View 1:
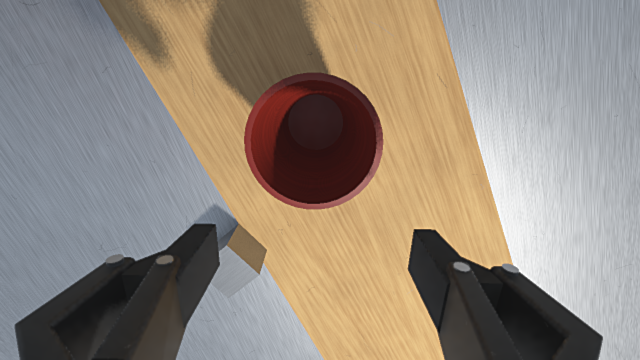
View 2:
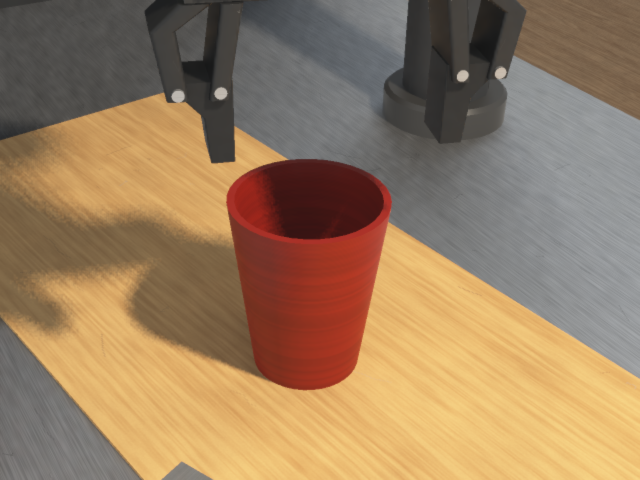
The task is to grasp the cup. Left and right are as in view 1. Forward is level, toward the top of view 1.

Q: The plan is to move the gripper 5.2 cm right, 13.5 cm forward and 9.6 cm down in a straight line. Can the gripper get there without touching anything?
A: No.
